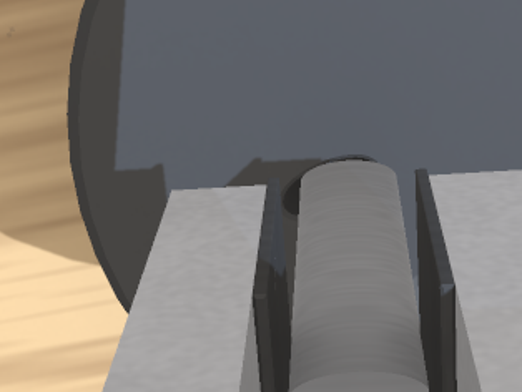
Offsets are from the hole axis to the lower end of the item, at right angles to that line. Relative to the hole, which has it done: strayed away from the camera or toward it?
toward

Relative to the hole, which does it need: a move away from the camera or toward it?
away

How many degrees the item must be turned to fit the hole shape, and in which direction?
22° counterclockwise

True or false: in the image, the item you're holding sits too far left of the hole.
False

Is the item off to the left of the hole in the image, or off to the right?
It's off to the right.

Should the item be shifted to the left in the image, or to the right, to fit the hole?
It should be shifted to the left.
